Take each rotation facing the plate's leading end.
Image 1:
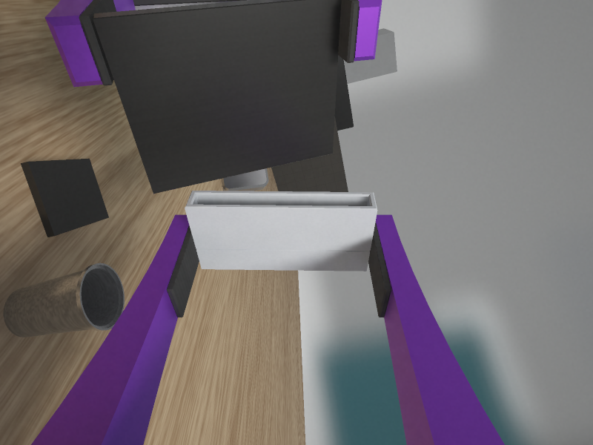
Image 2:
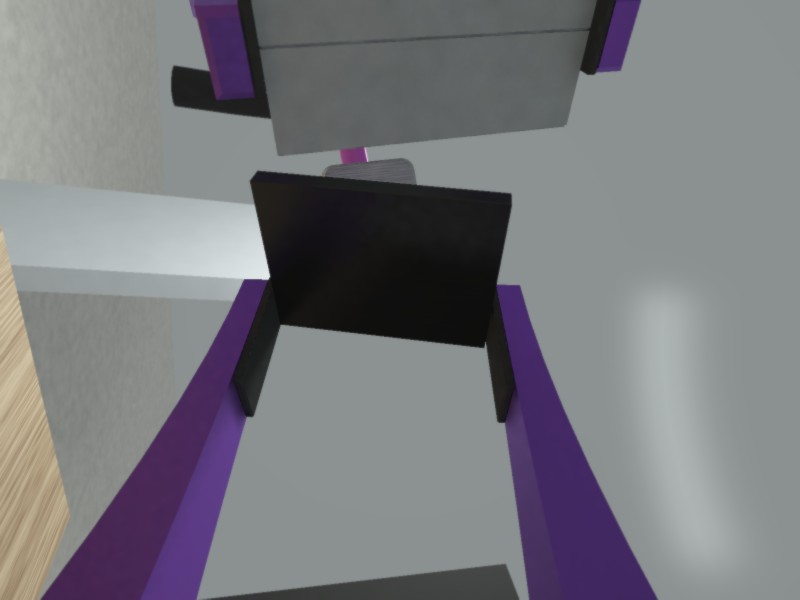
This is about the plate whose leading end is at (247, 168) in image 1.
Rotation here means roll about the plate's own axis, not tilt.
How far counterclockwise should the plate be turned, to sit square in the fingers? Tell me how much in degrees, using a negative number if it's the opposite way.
7
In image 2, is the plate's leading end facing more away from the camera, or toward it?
toward
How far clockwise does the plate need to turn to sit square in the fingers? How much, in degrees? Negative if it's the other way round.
-7
